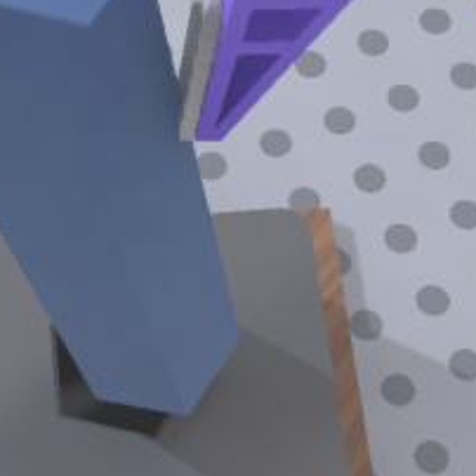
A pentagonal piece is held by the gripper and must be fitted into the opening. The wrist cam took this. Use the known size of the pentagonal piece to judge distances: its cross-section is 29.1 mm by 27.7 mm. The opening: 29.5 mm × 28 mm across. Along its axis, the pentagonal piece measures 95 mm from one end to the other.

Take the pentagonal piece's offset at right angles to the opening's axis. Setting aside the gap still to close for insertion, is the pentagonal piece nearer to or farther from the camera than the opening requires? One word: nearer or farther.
farther
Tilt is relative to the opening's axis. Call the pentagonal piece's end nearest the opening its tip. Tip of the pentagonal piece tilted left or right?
Right
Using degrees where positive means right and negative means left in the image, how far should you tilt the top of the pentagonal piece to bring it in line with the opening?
16.2°
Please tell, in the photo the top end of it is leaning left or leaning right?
left
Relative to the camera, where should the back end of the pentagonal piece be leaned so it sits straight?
Toward the camera
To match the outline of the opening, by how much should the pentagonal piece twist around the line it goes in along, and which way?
Anticlockwise, 3.6°.
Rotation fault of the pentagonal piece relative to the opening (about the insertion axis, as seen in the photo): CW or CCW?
CW
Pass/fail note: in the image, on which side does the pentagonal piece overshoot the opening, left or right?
Right
